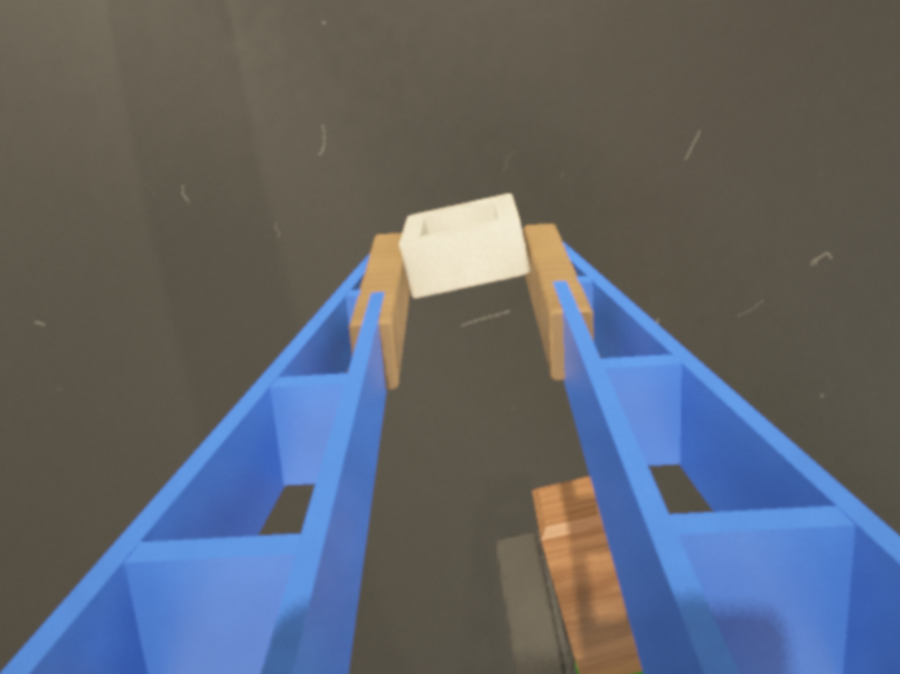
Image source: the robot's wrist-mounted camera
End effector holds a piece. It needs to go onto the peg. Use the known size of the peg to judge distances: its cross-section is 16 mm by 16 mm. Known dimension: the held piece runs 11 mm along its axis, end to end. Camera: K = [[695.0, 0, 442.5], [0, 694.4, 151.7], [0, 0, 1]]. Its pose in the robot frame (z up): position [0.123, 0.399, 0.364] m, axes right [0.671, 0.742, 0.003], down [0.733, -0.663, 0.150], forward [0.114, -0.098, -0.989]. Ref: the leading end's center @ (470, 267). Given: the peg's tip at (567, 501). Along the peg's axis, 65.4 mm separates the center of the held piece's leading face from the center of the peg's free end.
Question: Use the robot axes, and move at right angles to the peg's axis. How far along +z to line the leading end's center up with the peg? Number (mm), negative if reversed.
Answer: 0.5
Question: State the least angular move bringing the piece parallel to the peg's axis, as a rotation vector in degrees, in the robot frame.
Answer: [3, 5, 2]
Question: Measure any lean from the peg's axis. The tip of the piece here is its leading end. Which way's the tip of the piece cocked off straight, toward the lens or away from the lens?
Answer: Toward
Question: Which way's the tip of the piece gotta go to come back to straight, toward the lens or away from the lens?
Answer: Away
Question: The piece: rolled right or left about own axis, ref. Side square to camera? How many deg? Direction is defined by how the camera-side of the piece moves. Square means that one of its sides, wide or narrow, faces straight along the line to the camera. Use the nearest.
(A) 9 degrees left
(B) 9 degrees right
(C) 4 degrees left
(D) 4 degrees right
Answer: C
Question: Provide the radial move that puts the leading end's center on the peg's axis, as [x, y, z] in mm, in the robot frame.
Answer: [3.3, 6.4, 0.5]
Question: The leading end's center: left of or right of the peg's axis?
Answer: Left
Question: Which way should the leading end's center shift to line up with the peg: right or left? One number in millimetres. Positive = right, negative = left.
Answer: 7.2
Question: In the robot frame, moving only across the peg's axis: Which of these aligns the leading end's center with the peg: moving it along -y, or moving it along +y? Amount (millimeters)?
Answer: 6.4 mm +y
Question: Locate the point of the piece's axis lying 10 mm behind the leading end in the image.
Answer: (460, 224)
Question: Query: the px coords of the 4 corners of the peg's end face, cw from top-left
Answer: (538, 488), (586, 477), (598, 514), (545, 526)
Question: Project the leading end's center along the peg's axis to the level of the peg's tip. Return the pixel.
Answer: (537, 506)
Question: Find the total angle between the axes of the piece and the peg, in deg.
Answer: 6
